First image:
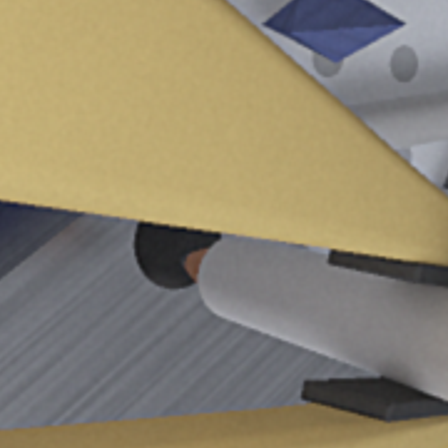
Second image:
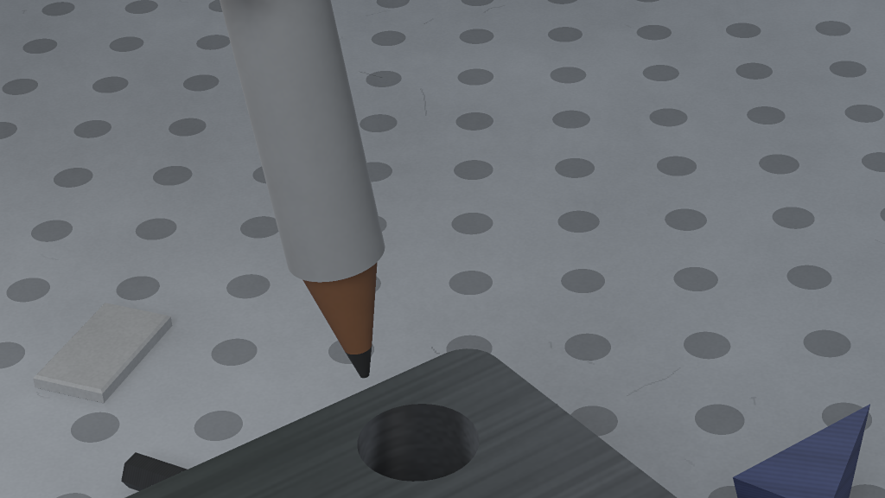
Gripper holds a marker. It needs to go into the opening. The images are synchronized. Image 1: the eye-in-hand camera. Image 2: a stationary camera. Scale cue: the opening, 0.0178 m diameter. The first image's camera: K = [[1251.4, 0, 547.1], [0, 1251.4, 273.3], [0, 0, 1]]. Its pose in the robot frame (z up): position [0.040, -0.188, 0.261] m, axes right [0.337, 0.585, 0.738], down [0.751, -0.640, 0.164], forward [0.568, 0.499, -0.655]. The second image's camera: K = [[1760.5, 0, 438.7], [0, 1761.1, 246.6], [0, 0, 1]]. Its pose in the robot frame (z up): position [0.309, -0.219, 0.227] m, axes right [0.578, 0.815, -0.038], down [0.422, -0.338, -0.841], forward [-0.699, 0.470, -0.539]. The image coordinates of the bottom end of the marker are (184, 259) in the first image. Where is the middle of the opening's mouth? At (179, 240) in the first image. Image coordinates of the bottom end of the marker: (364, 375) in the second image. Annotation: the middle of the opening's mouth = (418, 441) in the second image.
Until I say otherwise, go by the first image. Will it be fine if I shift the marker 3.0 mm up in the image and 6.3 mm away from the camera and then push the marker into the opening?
No. Swing the marker's back end 8° away from the camera, pivoting on its leading end. Then make that move, and guide it straight in.
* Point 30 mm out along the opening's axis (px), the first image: (279, 267)
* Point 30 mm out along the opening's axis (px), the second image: (408, 269)
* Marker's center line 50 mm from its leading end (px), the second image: (288, 55)
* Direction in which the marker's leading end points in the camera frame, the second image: [0.17, 0.85, 0.50]
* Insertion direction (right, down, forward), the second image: [0.04, 0.84, 0.54]
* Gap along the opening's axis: 12.9 mm
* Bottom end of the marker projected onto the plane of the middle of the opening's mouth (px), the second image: (370, 446)
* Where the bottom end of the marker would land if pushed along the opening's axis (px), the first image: (143, 248)
